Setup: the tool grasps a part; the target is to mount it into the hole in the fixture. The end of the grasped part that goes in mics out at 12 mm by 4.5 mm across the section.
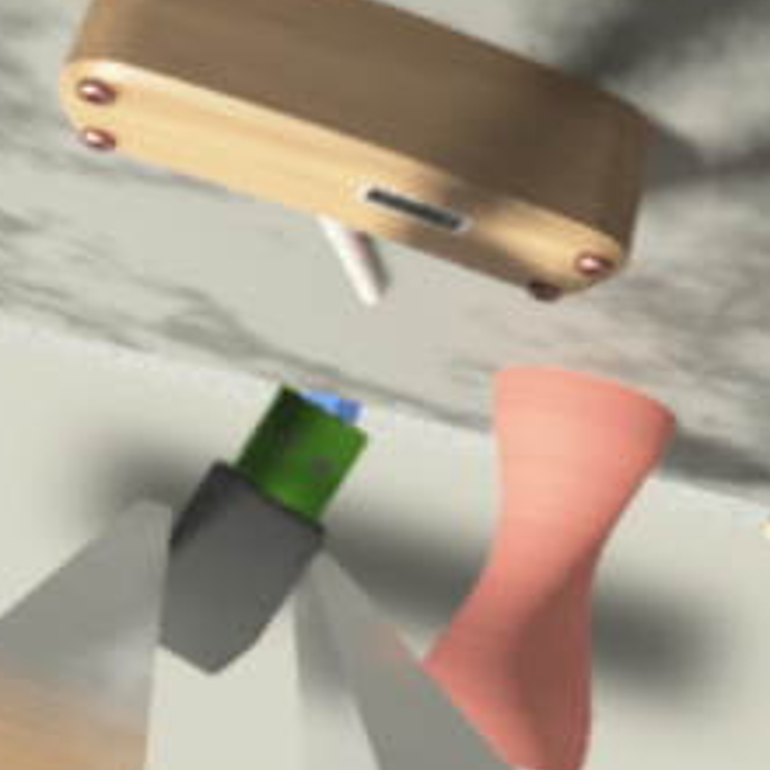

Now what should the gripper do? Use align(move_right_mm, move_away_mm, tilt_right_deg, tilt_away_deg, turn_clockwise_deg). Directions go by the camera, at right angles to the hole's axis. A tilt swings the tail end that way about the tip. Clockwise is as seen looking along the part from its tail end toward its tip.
align(3.7, 0.8, 16, -12, 0)

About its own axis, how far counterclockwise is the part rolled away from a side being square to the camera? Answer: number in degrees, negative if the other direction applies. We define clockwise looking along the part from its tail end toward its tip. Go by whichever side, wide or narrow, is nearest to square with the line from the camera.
-9
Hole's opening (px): (414, 209)
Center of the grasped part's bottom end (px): (326, 409)
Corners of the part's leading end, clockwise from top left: (282, 380), (366, 432), (371, 438), (284, 384)
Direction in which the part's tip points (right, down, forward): [0.52, -0.84, -0.13]
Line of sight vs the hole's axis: 69°
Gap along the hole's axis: 27.4 mm
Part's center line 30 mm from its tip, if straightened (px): (251, 654)
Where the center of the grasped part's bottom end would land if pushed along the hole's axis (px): (386, 198)
